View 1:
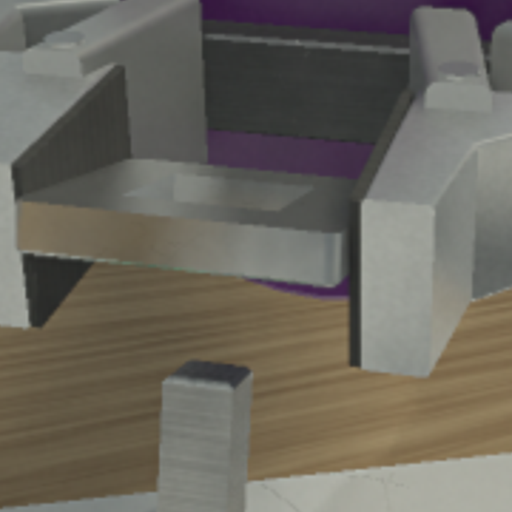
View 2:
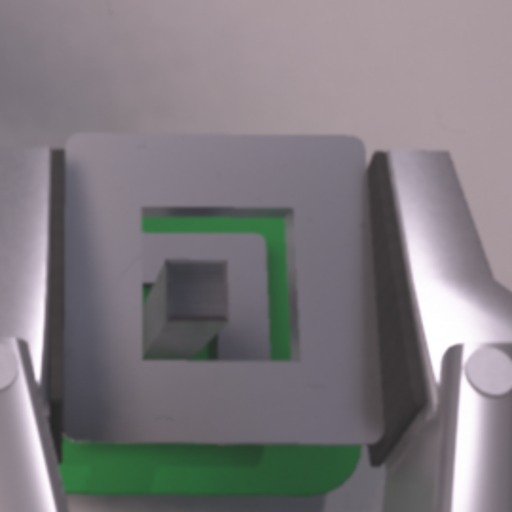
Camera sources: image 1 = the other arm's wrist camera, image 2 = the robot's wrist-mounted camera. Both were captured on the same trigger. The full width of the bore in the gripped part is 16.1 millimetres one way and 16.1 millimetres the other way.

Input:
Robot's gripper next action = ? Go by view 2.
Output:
It's lined up and straight, so push it straight on.
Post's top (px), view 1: (208, 370)
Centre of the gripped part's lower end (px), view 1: (220, 238)
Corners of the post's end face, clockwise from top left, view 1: (170, 375), (190, 359), (246, 366), (228, 382)
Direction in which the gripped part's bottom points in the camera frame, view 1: [-0.06, 0.98, 0.17]
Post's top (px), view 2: (197, 289)
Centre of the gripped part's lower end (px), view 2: (213, 290)
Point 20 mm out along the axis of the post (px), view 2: (218, 259)
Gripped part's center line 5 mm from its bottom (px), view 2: (219, 282)
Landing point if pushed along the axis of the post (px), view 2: (199, 308)
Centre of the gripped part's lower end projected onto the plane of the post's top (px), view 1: (214, 364)
